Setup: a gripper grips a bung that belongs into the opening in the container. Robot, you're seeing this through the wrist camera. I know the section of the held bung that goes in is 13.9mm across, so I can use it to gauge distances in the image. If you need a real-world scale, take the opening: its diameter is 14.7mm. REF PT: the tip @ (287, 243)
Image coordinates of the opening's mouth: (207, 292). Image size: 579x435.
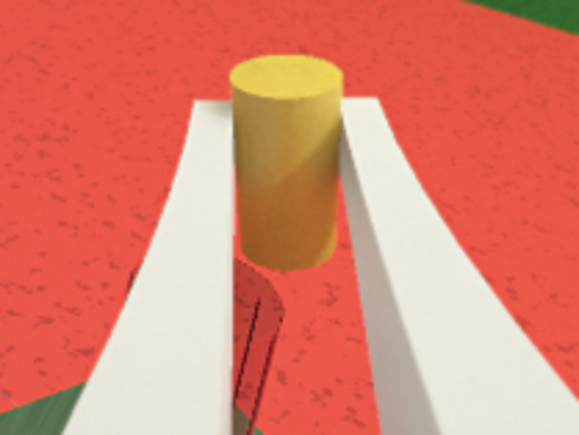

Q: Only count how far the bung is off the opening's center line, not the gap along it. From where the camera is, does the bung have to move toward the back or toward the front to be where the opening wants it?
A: front
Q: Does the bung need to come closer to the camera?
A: Yes.
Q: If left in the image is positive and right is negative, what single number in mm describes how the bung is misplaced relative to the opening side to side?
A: -9.0 mm
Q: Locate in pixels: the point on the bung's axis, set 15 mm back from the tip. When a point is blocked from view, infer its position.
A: (286, 141)
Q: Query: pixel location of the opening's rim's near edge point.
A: (197, 324)
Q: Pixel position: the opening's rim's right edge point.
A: (259, 307)
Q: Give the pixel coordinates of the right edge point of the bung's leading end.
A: (335, 246)
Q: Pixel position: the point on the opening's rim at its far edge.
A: (215, 263)
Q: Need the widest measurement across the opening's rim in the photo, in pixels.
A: 108
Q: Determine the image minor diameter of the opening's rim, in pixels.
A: 63
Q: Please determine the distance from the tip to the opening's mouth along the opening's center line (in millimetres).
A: 8.6
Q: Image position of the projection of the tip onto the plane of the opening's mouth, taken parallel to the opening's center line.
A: (273, 299)
